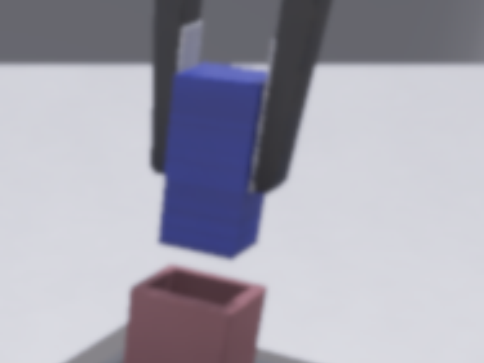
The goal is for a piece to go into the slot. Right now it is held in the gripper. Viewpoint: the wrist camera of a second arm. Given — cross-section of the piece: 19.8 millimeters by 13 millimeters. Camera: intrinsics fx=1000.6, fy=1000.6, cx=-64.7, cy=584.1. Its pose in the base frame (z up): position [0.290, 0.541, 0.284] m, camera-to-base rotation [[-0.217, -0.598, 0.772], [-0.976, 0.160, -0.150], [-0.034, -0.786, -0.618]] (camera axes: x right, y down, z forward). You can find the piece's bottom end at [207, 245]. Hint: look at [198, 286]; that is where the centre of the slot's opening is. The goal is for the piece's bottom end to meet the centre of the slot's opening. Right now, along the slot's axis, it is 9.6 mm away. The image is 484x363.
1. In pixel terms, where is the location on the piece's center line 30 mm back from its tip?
[225, 110]
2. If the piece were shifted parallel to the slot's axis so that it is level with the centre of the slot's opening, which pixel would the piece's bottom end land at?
[201, 284]
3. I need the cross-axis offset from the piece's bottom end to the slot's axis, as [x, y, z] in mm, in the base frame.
[-1.2, 1.4, 0.0]
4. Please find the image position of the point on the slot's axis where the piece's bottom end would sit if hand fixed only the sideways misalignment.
[203, 247]
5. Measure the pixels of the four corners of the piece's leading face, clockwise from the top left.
[159, 244], [183, 230], [255, 245], [232, 260]
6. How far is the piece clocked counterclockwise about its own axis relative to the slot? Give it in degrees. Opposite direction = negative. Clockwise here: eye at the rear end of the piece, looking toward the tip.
1.0
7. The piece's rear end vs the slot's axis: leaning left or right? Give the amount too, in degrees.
0.0°
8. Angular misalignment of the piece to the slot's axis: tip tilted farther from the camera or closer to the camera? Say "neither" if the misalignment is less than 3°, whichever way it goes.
neither
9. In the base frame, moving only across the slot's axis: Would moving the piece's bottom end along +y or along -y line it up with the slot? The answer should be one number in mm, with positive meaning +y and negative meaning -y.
1.4
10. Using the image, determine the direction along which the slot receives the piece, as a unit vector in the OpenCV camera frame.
[0.03, 0.79, 0.62]
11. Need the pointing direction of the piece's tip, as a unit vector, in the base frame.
[0.00, 0.00, -1.00]
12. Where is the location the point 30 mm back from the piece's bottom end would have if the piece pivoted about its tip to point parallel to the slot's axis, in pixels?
[225, 110]
